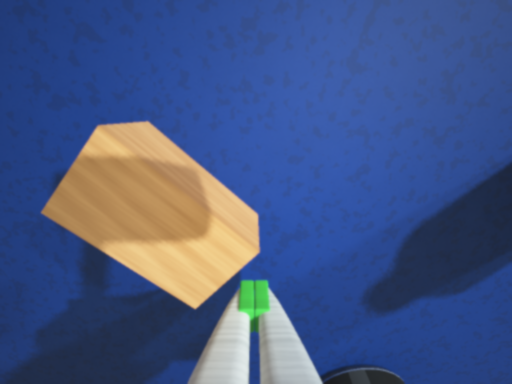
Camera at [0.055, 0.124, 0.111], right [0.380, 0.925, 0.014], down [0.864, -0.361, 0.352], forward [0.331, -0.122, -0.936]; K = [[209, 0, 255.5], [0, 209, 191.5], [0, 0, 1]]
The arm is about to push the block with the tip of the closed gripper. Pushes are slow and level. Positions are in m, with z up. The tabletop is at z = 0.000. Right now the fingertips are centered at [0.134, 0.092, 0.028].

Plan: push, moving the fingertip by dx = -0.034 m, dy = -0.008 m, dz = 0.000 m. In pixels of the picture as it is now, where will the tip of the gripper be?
[210, 244]

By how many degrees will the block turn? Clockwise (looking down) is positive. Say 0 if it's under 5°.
-6

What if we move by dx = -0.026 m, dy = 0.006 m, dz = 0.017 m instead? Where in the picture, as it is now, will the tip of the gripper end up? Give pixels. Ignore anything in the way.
[244, 274]

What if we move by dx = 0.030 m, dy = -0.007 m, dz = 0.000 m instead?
[261, 331]
